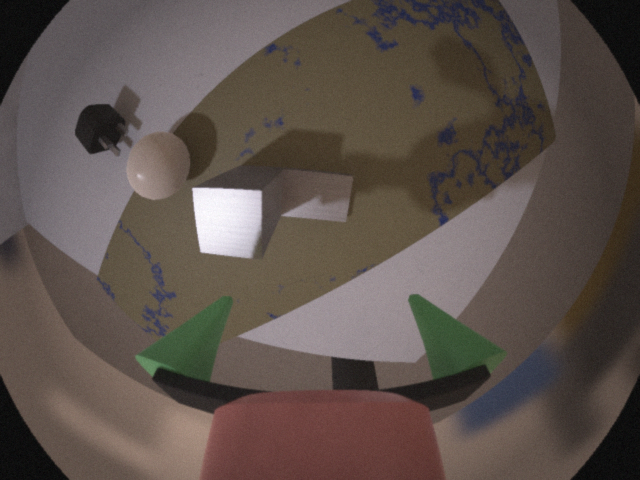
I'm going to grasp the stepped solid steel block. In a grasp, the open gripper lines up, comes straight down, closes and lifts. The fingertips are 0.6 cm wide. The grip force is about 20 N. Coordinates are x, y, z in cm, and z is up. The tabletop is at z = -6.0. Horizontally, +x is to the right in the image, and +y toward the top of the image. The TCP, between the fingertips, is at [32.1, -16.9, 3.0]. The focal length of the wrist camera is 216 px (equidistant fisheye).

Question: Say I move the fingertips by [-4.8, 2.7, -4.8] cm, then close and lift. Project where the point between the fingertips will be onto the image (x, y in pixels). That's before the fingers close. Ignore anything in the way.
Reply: [243, 213]

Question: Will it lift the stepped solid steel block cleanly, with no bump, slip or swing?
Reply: Yes

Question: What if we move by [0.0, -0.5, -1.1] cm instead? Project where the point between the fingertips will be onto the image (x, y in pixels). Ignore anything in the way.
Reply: [320, 294]

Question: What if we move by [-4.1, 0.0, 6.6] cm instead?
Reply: [193, 428]
